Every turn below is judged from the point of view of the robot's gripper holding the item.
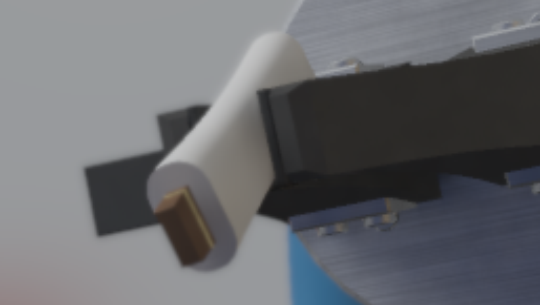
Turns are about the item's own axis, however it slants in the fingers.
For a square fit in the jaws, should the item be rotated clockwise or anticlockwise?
anticlockwise
